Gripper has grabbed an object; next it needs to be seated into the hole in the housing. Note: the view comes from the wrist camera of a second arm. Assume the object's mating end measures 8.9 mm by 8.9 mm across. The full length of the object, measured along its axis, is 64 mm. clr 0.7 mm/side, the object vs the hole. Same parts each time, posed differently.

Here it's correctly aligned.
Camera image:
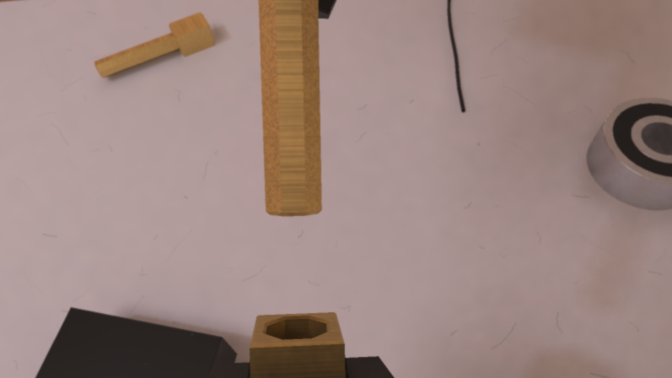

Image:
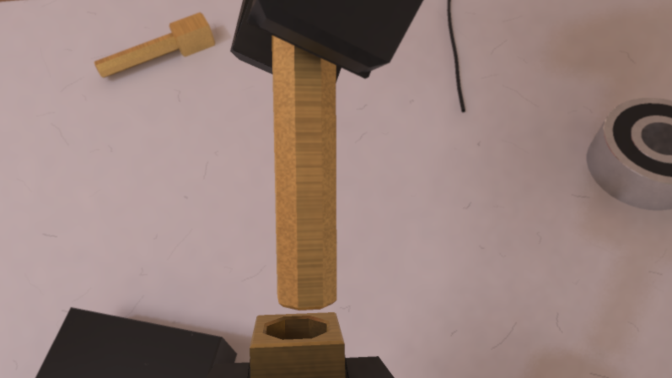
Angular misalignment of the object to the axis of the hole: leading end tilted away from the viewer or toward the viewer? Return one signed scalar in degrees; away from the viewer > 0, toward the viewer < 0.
0.1
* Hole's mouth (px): (296, 326)
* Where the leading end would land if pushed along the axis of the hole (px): (307, 337)
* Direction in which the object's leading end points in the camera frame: [0.01, 0.99, 0.13]

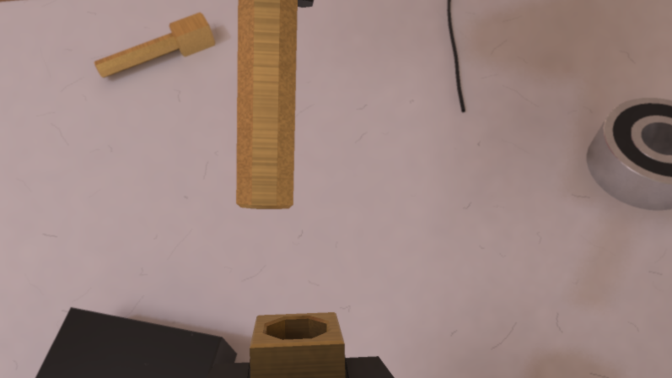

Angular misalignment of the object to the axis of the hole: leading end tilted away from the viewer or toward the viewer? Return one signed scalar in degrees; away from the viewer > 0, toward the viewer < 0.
-1.6
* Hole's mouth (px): (296, 326)
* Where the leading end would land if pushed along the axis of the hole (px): (269, 328)
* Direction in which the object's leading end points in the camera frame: [-0.03, 0.99, 0.10]

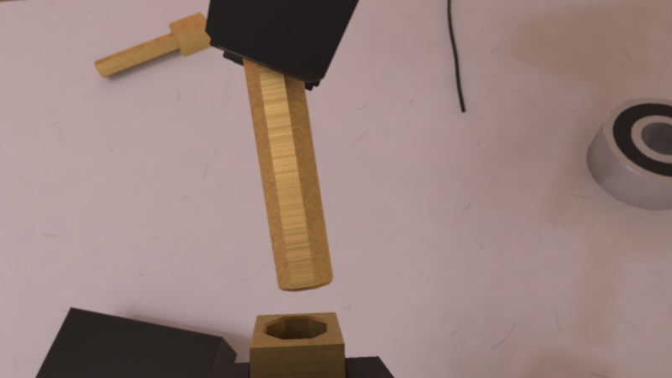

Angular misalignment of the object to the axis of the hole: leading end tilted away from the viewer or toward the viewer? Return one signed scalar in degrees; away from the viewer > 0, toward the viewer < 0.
-5.2
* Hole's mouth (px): (296, 326)
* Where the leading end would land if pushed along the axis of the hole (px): (307, 326)
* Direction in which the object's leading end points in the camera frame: [0.15, 0.99, 0.05]
